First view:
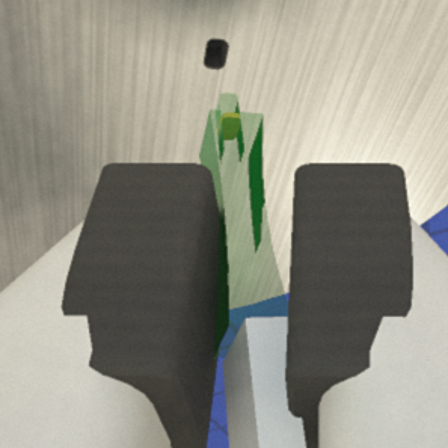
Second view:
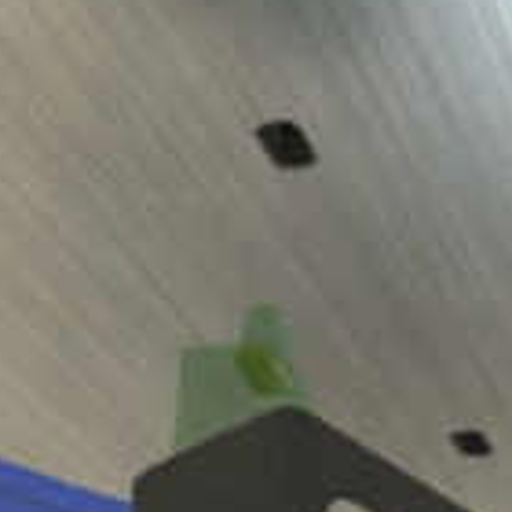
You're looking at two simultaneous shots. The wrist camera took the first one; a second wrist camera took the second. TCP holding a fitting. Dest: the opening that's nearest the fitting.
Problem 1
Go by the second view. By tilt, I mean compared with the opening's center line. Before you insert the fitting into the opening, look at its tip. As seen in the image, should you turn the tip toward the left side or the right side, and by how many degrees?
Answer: The left side, 6 degrees

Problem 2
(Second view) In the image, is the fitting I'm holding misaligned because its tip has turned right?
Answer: Yes

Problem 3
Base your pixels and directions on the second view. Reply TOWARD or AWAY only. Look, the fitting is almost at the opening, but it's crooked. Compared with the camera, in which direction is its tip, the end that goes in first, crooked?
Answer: AWAY

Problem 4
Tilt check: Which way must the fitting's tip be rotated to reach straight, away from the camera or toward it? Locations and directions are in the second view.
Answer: The tip must be rotated 6° toward the camera.

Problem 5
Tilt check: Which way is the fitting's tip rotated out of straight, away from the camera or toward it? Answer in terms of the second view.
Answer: The tip is rotated 6° away from the camera.

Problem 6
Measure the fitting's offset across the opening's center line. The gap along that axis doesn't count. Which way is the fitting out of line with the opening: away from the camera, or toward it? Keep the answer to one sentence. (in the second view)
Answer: It is out of line away from the camera.

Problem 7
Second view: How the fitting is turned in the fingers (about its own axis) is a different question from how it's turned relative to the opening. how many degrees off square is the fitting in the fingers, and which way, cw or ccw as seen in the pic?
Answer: 18° cw

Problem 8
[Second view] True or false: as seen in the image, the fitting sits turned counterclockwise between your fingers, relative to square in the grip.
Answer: False

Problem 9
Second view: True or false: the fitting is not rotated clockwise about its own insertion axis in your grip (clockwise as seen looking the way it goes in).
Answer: False
